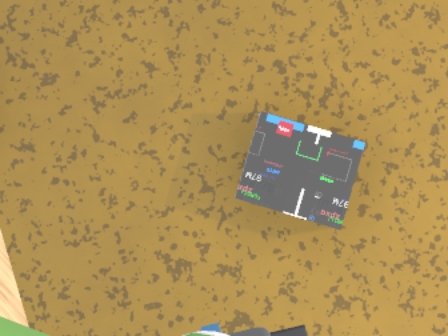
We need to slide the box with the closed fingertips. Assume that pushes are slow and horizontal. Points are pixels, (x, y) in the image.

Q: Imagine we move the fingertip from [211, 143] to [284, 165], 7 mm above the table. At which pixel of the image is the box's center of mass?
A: [299, 169]

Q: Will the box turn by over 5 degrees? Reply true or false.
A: false
